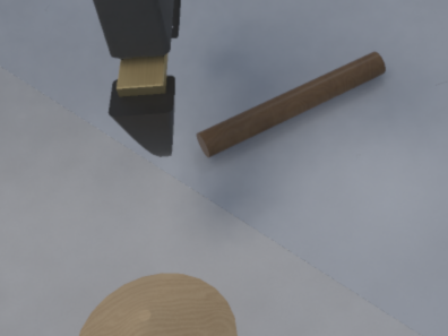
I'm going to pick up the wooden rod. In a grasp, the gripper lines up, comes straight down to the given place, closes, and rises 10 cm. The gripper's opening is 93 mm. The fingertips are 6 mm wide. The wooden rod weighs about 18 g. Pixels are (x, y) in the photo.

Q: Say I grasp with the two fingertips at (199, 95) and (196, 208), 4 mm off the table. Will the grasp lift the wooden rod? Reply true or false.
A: false
